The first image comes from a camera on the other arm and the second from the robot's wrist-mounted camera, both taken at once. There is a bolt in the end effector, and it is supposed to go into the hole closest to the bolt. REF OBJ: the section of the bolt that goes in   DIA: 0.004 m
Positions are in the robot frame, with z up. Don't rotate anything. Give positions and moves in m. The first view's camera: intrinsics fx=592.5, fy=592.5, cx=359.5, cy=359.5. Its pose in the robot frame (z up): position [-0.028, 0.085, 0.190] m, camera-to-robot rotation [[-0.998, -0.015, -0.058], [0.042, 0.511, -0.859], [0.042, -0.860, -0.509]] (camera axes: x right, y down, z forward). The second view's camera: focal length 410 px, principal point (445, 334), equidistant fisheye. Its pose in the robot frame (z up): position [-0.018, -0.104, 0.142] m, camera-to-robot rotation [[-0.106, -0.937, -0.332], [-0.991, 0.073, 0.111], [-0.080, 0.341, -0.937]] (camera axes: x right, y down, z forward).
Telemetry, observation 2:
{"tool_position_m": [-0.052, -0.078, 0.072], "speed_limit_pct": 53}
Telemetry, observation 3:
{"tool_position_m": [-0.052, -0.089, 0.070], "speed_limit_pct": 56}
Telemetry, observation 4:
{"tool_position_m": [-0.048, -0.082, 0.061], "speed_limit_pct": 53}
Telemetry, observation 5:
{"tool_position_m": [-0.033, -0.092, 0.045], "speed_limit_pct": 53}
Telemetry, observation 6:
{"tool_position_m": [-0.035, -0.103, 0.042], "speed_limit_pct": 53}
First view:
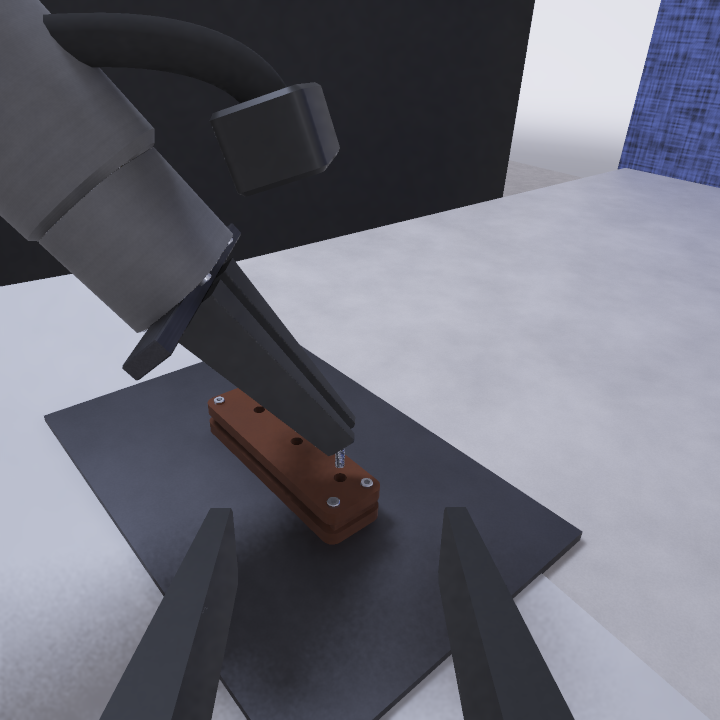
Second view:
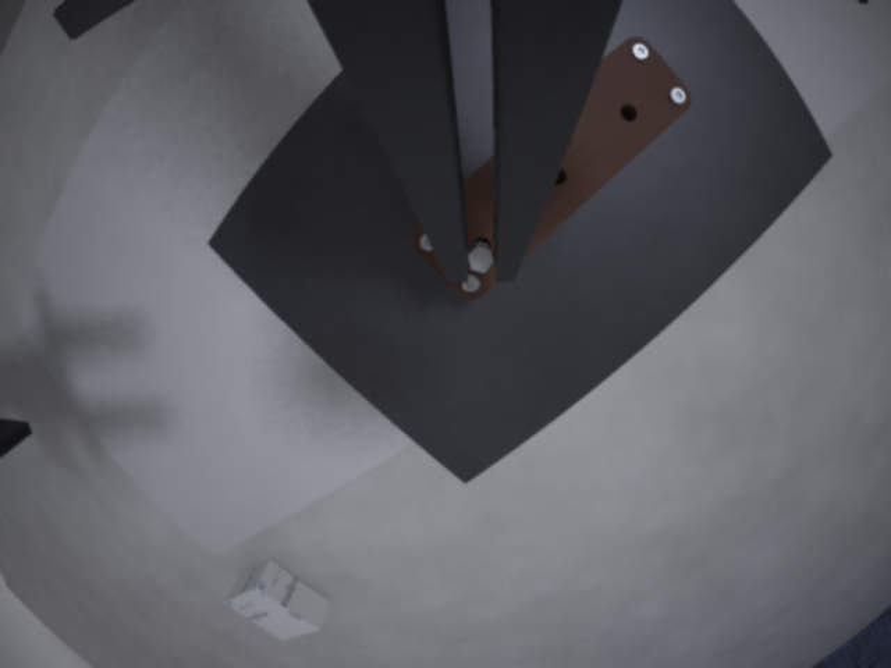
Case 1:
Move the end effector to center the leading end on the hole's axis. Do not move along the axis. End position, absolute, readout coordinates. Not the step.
[-0.035, -0.103, 0.042]
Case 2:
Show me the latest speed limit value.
53%
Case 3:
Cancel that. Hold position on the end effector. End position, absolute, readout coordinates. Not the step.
[-0.035, -0.103, 0.042]
